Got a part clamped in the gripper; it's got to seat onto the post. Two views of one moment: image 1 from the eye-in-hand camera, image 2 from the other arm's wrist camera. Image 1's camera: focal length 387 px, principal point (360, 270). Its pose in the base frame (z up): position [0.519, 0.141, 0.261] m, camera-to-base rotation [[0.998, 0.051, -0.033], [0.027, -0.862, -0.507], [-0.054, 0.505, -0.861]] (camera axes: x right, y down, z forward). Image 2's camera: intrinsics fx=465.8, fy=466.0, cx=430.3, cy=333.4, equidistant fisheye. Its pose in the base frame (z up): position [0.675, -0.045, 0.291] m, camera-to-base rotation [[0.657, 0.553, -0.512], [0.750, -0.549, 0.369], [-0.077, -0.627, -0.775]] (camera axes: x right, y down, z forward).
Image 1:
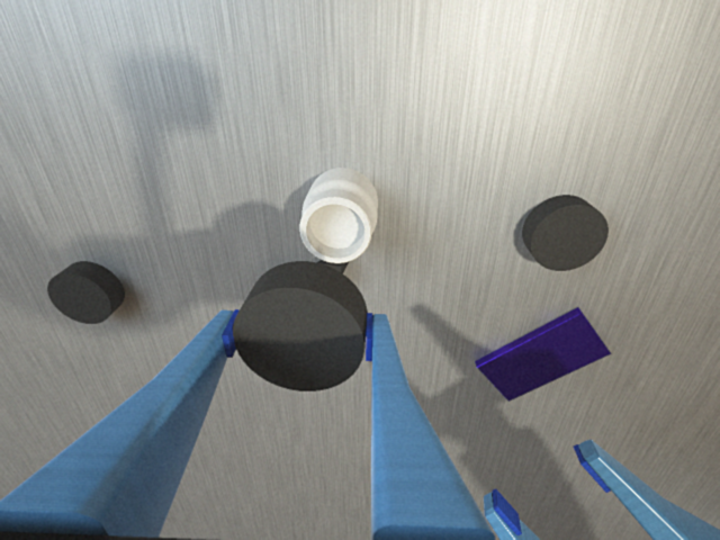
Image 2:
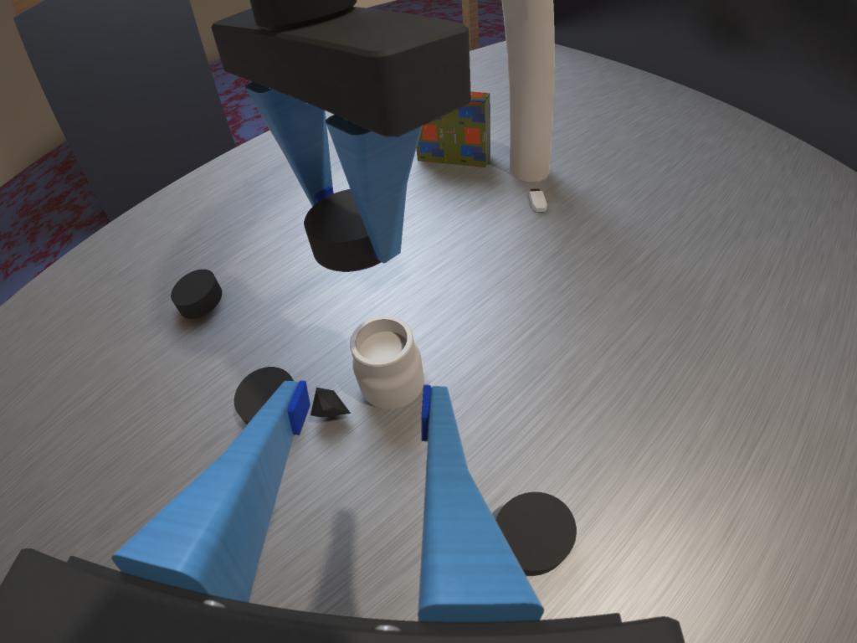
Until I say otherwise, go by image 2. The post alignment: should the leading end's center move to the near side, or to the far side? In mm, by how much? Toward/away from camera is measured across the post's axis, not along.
2.6 mm to the near side
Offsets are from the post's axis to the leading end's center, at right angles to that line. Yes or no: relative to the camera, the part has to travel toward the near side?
Yes
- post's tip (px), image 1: (335, 232)
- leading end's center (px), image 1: (308, 313)
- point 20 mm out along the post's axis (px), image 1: (331, 247)
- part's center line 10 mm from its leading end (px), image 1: (303, 328)
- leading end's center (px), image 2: (356, 242)
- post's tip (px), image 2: (380, 339)
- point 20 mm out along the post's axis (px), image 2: (375, 319)
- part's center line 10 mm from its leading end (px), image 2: (353, 227)
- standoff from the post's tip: 82.3 mm
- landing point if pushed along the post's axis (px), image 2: (380, 336)
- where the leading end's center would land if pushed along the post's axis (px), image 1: (331, 230)
